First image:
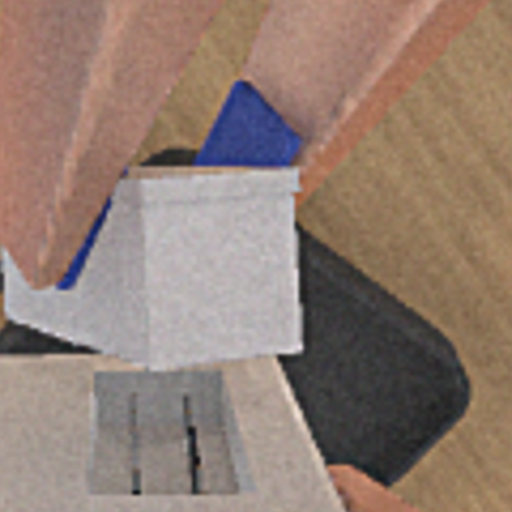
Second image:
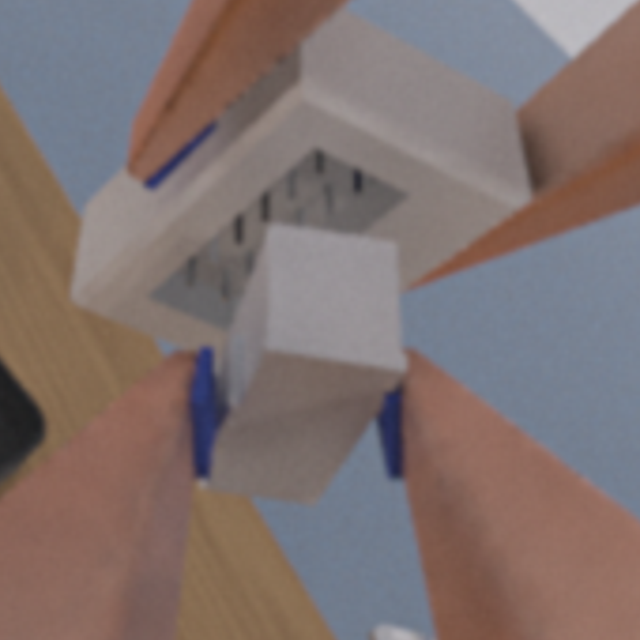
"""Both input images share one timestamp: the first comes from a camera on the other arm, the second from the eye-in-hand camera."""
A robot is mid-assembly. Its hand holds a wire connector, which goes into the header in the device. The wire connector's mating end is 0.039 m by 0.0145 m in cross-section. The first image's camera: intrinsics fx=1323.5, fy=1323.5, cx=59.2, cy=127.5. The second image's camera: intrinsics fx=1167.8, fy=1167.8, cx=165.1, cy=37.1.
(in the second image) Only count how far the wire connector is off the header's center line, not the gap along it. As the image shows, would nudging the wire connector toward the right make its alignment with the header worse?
Yes
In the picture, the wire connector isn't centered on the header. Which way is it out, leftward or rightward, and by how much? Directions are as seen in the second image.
Rightward, 3.4 mm
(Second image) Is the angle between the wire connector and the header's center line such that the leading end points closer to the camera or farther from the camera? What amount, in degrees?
5° closer
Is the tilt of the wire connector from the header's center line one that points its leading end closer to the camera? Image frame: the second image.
yes
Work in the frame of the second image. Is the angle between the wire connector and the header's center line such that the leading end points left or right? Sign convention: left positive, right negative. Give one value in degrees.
-2
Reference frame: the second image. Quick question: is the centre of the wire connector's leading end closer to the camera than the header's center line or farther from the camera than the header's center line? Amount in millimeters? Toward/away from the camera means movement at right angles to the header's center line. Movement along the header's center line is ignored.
0.3 mm closer
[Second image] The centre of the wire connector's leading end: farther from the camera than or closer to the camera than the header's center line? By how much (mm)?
0.3 mm closer
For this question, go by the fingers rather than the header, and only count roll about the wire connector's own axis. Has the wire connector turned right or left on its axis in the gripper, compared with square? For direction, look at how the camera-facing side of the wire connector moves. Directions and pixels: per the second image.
right
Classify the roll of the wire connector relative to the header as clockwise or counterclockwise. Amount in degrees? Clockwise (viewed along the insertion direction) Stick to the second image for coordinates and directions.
23° counterclockwise
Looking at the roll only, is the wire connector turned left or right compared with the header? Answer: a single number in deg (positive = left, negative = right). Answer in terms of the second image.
23
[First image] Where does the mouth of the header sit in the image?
[163, 423]
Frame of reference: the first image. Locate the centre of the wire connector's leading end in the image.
[136, 334]
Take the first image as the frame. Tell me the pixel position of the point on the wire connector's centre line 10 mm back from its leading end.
[130, 233]
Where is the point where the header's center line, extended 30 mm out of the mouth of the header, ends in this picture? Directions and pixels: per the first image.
[156, 130]
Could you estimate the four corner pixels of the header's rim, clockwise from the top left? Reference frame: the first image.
[94, 371], [222, 369], [257, 493], [86, 495]
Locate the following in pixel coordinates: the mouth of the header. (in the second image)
[269, 249]
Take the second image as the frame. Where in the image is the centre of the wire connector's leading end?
[296, 312]
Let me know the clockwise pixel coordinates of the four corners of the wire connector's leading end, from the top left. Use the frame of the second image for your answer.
[272, 220], [396, 241], [315, 386], [212, 370]
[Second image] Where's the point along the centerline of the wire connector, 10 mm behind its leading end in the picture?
[294, 386]
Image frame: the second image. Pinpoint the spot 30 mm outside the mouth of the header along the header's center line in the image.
[267, 462]
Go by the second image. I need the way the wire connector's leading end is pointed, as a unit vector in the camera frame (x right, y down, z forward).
[0.10, -0.74, 0.66]
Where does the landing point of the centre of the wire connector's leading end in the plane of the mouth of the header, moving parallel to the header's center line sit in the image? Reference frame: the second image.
[295, 248]
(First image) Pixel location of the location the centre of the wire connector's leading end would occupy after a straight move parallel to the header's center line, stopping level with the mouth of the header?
[139, 430]
